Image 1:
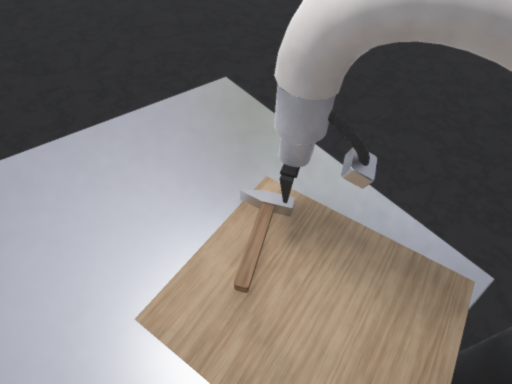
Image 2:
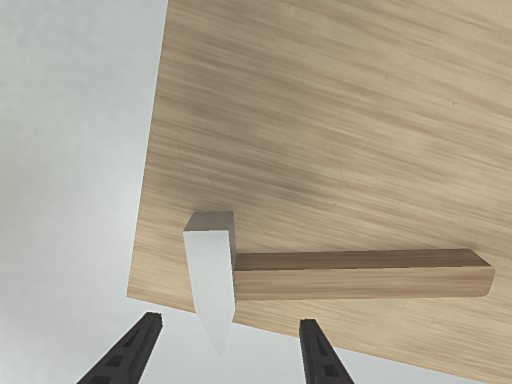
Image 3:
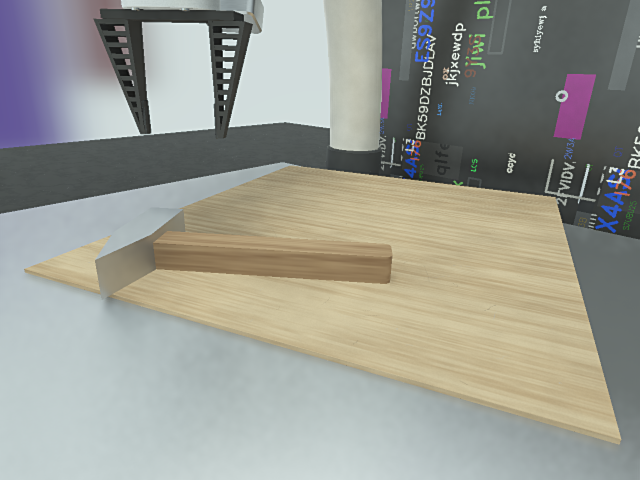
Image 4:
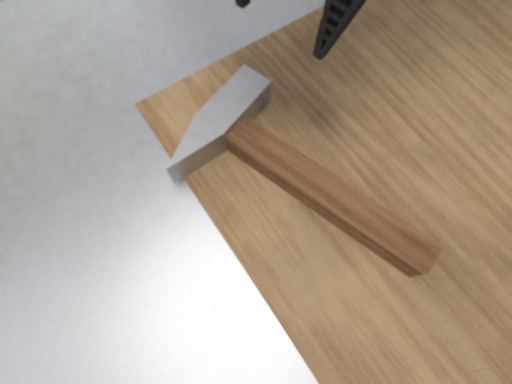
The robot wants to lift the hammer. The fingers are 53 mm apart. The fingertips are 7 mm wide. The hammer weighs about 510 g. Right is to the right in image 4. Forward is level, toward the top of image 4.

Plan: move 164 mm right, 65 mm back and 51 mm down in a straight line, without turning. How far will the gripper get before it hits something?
All the way
